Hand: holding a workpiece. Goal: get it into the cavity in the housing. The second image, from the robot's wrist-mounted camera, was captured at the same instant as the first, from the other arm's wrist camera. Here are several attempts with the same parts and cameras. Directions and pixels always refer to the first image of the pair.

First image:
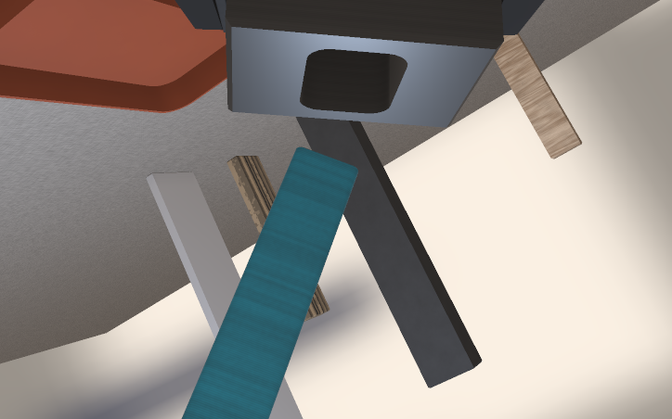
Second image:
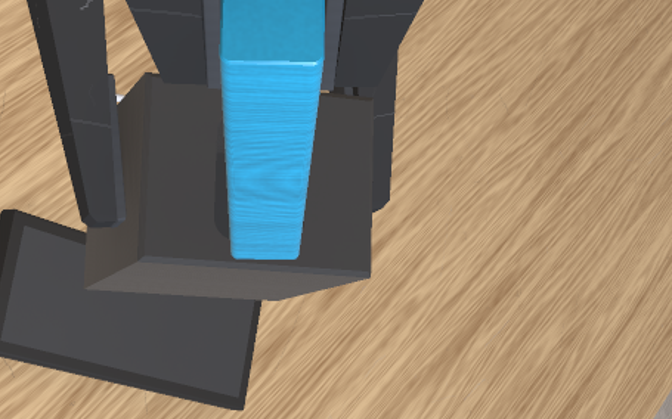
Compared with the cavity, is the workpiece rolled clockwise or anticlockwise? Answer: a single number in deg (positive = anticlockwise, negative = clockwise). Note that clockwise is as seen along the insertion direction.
-1
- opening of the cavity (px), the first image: [351, 84]

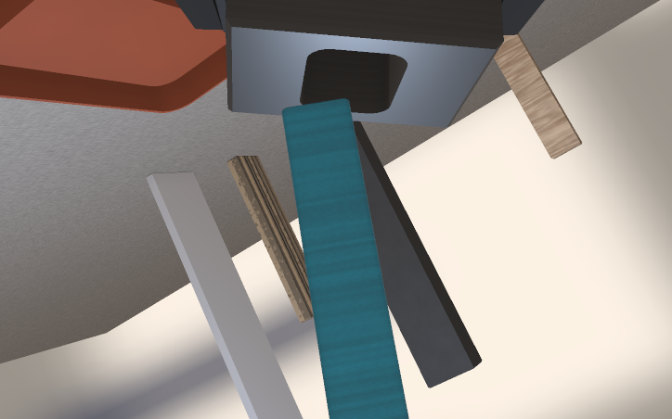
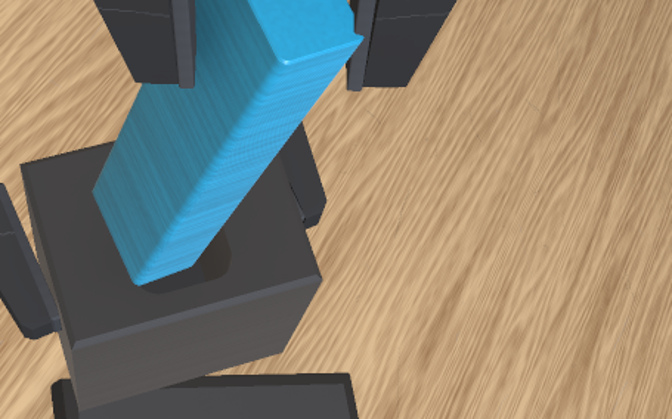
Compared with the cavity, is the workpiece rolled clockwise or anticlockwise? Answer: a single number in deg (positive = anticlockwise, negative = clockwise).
8
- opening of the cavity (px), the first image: [351, 84]

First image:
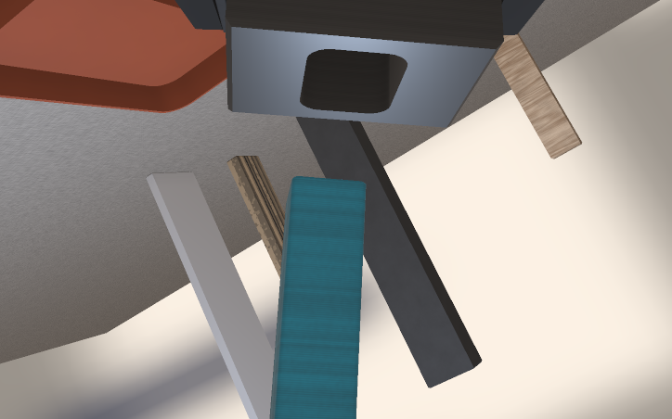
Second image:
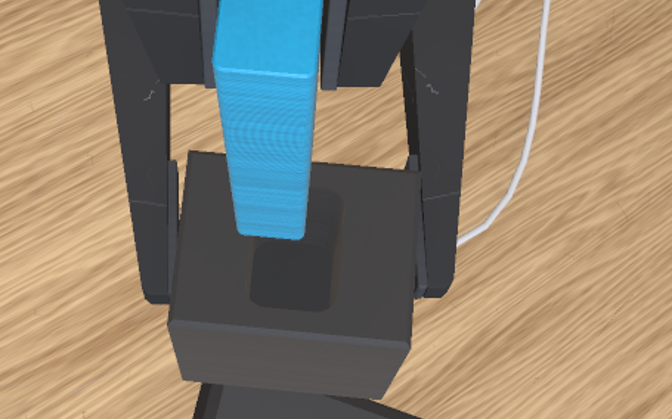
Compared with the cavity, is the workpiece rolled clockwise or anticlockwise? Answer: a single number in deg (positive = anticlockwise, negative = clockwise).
0
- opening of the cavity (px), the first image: [351, 84]

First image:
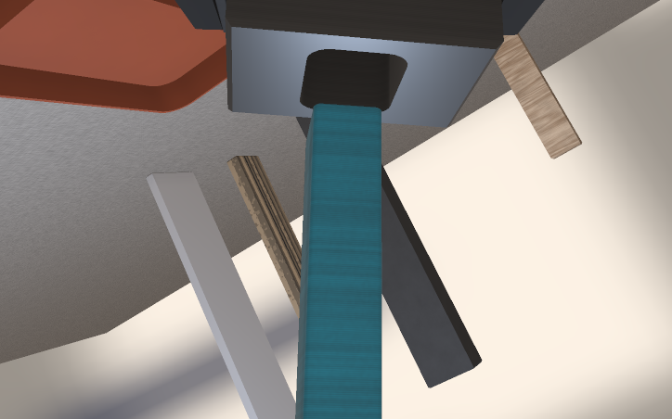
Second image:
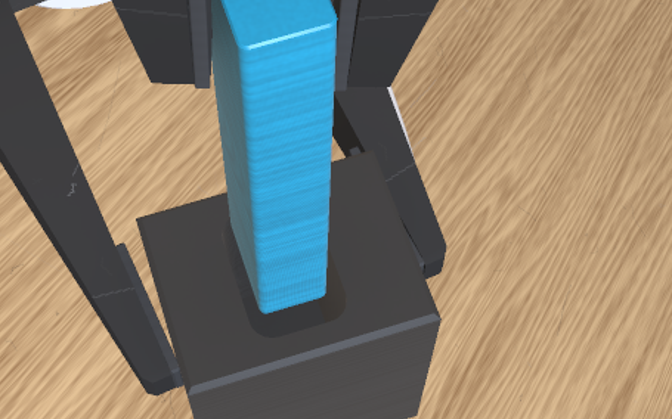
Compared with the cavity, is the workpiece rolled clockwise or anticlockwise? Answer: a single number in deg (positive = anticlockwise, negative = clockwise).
0
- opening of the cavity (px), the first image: [351, 84]

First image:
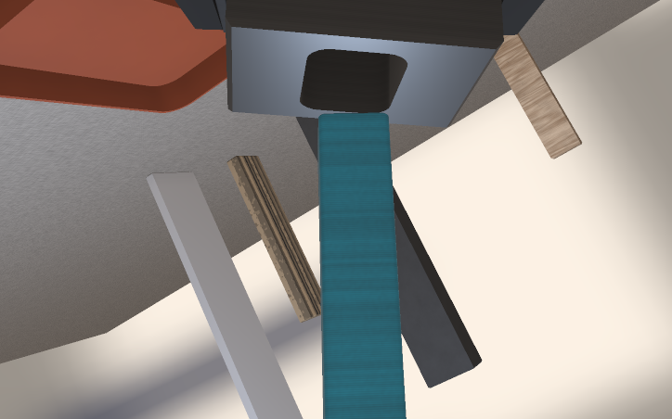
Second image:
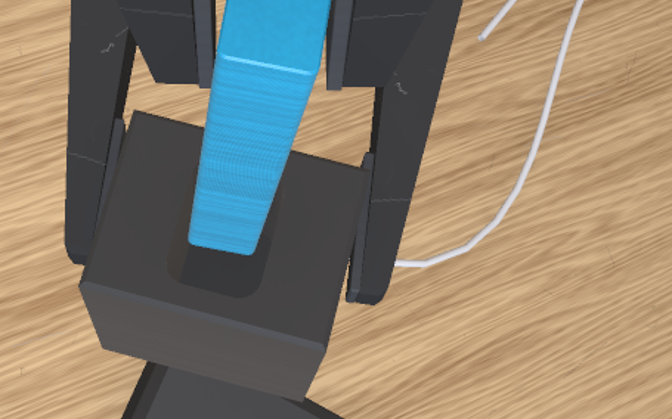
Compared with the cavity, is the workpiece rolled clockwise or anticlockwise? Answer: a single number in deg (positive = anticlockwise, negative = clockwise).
5
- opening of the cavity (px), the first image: [351, 84]
